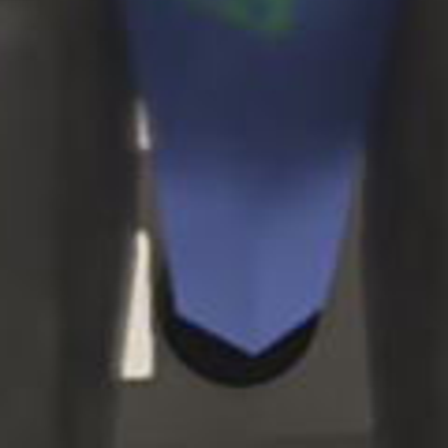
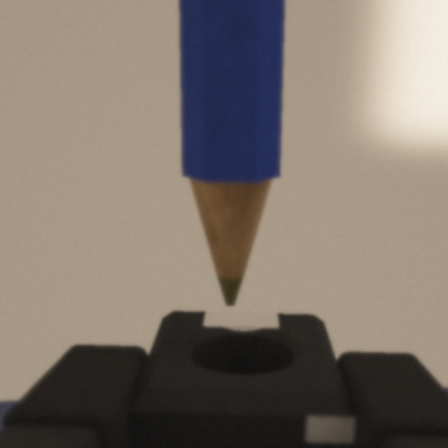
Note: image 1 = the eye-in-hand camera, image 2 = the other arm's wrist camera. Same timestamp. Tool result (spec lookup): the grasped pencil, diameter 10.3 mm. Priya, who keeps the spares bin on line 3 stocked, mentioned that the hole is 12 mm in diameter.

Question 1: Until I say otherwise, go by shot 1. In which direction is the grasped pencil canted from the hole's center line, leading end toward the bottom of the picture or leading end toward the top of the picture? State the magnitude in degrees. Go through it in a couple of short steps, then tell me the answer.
Leading end at (247, 302)
50 mm back along its center line: (251, 116)
If it were straight, that would be at (249, 103)
The difference has a component of 12.6 px toward the bottom of the picture
At about 22.51 px/mm, that's 12.6 / 22.51 = 0.6 mm
Its rear end leans asin(0.6 / 50) = 1° that way, so its leading end points toward the top of the picture
=> 1° up
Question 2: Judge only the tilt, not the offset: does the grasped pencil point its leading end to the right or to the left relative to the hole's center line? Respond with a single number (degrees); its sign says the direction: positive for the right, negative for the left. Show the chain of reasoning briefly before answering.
Leading end at (247, 302)
50 mm back along its center line: (251, 116)
If it were straight, that would be at (249, 103)
The difference has a component of 1.7 px to the right
At about 22.21 px/mm, that's 1.7 / 22.21 = 0.1 mm
Its rear end leans asin(0.1 / 50) = 0° that way
=> 0
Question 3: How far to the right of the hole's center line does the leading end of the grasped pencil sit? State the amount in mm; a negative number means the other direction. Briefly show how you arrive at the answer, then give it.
Leading end at (247, 302), hole at (238, 294)
Gap along the axis ≈ 5.4 mm
Pushed straight in, it lands at (247, 316)
Its miss has a component of 8.4 px to the right
Scale that way ≈ 14.07 px/mm
Offset = 8.4 / 14.07 = 0.6 mm
=> 0.6
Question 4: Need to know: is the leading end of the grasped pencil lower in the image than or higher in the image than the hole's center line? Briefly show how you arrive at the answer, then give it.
Leading end at (247, 302), hole at (238, 294)
Gap along the axis ≈ 5.4 mm
Pushed straight in, it lands at (247, 316)
Its miss has a component of 21.8 px toward the bottom of the picture
Scale that way ≈ 15.08 px/mm
Offset = 21.8 / 15.08 = 1.4 mm
=> Lower
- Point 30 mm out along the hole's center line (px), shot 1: (237, 198)
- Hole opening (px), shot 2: (242, 347)
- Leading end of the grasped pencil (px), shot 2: (230, 304)
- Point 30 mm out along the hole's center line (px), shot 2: (249, 72)
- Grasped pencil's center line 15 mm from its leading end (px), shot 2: (231, 169)
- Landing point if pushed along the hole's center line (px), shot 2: (229, 349)
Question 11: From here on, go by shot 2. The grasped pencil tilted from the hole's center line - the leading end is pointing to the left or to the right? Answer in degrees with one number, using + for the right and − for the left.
1
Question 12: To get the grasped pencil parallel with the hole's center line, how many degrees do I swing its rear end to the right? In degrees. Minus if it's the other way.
1
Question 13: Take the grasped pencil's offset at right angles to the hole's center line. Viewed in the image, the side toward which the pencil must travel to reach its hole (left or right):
Right
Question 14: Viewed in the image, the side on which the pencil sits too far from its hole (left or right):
Left
